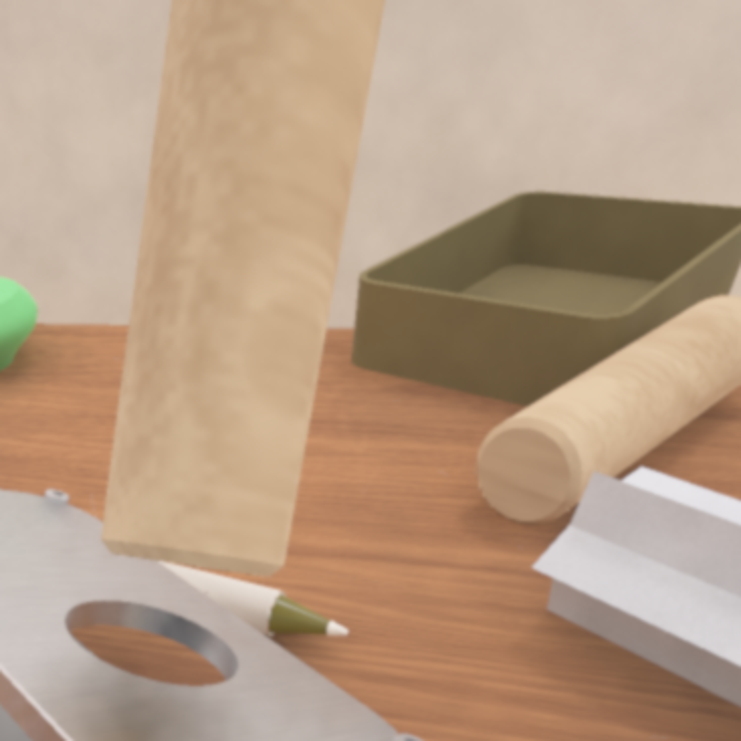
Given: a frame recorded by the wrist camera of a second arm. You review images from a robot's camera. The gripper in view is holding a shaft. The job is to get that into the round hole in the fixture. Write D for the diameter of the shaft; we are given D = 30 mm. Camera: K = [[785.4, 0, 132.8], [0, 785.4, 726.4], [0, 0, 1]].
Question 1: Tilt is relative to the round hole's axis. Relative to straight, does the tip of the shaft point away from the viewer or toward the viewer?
toward
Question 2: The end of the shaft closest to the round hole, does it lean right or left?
It leans right.
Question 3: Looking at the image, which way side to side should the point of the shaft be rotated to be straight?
Left
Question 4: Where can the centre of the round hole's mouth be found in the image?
(152, 639)
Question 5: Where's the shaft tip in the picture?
(189, 565)
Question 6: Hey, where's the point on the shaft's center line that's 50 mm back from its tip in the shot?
(241, 230)
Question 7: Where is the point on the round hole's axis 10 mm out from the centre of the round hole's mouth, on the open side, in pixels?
(168, 587)
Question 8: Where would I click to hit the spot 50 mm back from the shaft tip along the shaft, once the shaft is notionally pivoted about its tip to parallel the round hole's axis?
(301, 213)
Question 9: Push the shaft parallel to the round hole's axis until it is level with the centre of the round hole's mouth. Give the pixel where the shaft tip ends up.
(163, 648)
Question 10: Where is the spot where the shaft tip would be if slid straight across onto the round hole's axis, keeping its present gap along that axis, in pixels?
(177, 557)
